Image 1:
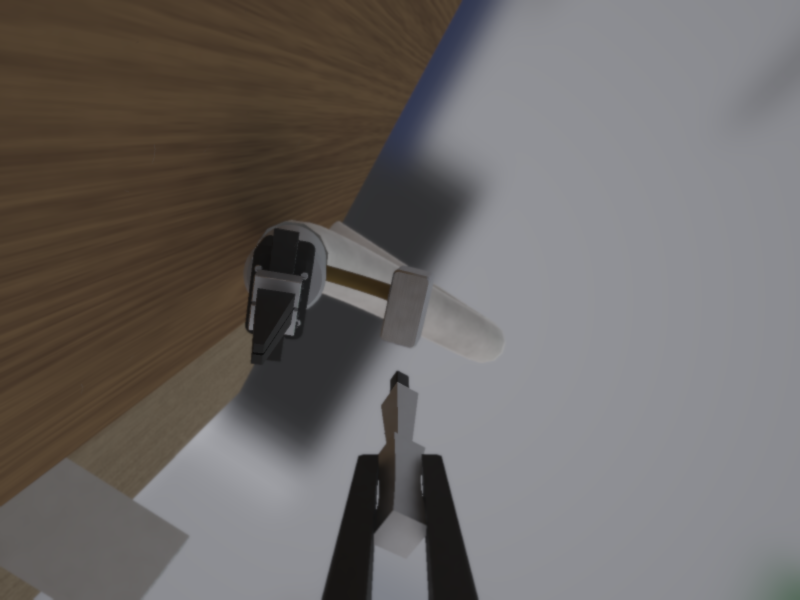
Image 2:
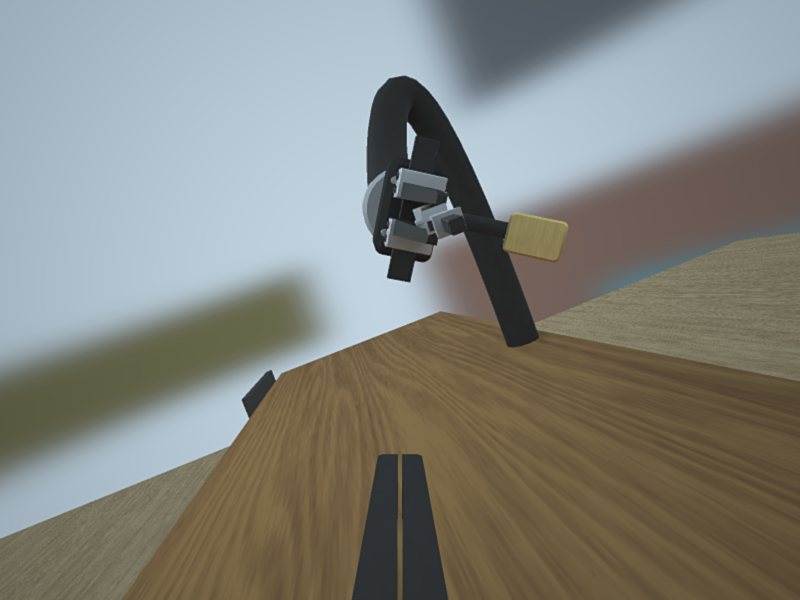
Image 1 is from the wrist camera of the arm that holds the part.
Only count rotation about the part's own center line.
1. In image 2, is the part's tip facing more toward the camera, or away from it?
toward
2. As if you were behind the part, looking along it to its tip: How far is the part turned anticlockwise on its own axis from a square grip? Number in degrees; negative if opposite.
-32
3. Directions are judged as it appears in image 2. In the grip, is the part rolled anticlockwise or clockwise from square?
anticlockwise
